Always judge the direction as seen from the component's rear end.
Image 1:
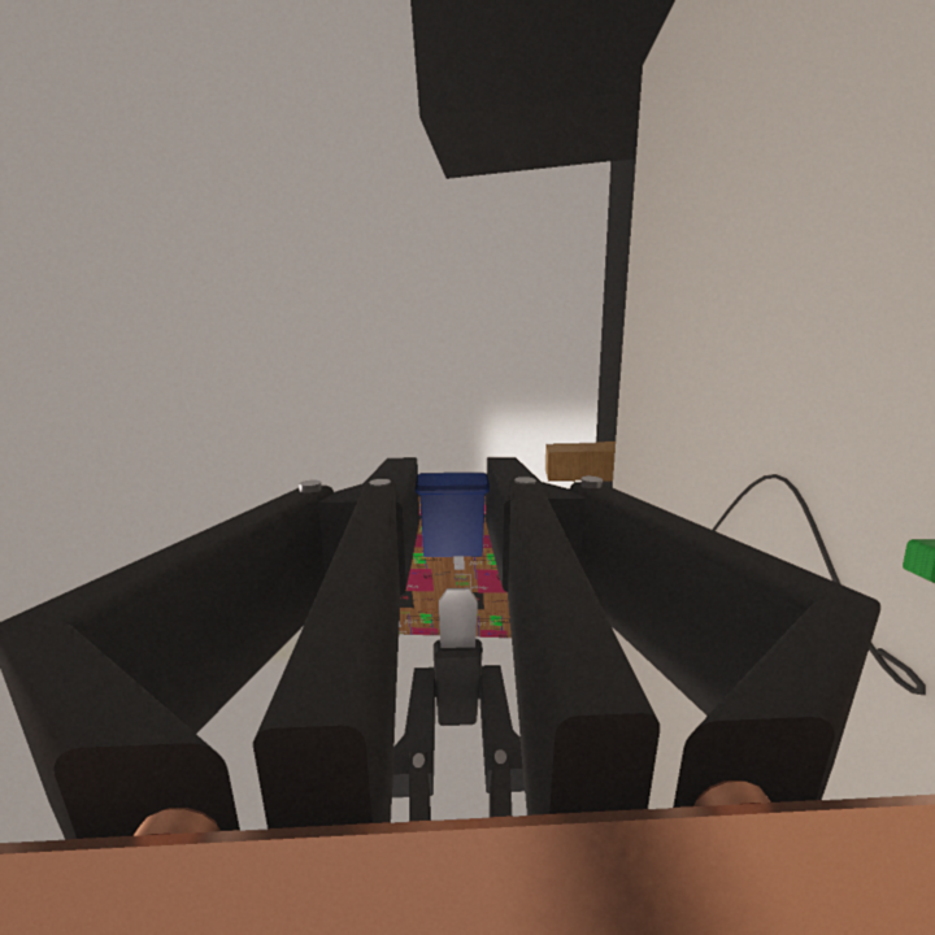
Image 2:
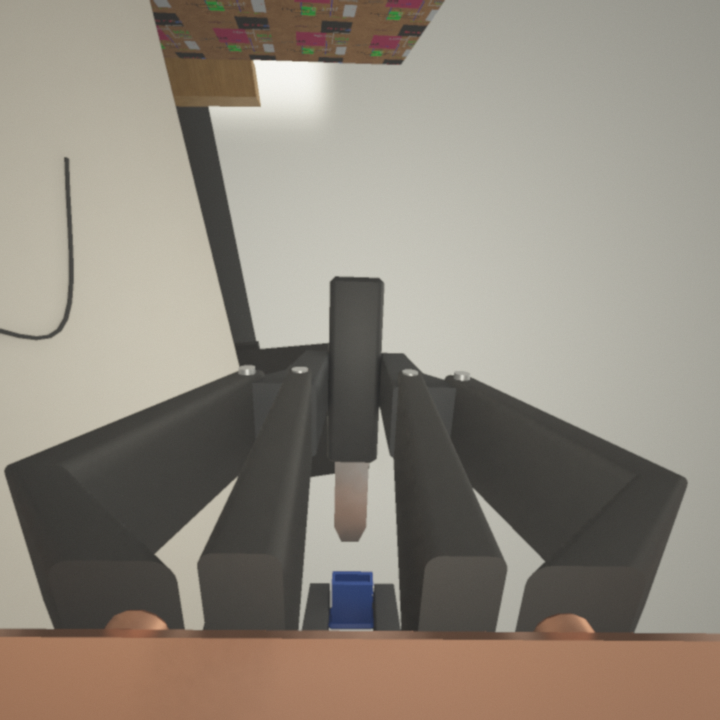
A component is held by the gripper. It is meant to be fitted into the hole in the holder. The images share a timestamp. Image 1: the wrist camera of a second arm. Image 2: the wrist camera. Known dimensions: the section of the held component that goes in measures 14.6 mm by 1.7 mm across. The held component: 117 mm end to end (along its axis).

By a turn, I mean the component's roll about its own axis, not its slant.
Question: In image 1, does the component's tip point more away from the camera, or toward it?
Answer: Toward
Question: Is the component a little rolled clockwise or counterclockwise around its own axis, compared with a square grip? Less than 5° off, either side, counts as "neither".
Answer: neither
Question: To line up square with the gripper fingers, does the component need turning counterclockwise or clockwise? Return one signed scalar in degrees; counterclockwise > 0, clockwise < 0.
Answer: 0
